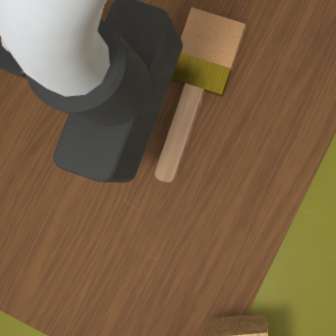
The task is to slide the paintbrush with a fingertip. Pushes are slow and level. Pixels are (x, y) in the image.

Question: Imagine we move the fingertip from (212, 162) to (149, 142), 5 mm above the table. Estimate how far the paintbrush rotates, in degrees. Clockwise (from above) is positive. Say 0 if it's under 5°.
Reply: 22
